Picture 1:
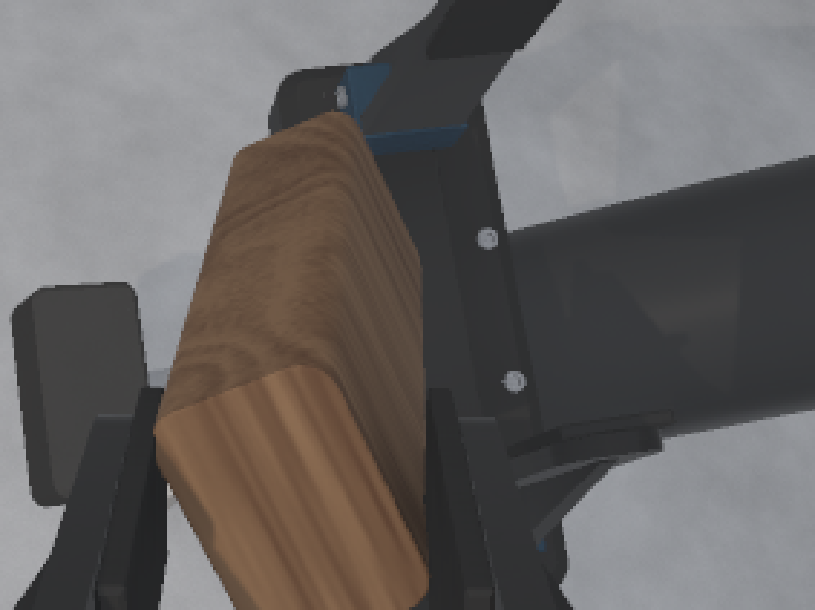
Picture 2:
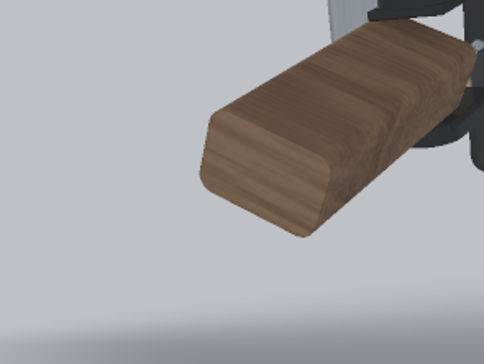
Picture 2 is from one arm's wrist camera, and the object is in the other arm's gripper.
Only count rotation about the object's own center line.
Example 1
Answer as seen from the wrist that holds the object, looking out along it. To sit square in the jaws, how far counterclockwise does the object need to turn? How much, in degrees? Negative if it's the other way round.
-24.9
